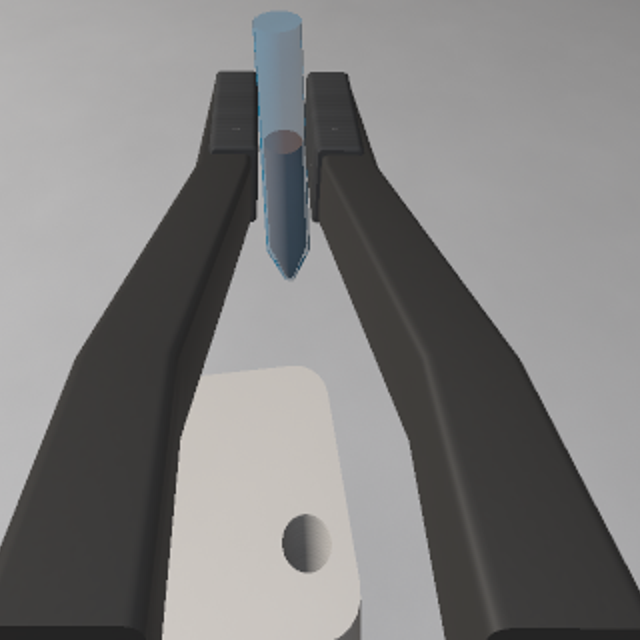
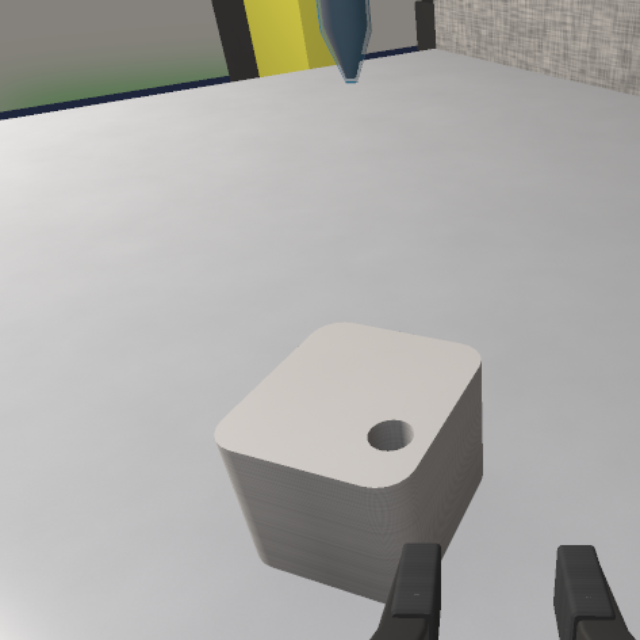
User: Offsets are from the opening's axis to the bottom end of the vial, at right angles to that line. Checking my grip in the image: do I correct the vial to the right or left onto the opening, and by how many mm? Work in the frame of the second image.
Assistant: Left, 1.7 mm

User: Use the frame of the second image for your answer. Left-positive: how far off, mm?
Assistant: -1.7 mm

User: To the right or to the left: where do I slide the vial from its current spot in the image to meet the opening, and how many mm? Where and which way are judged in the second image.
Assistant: To the left, 1.7 mm

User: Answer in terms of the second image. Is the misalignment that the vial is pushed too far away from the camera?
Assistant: Yes
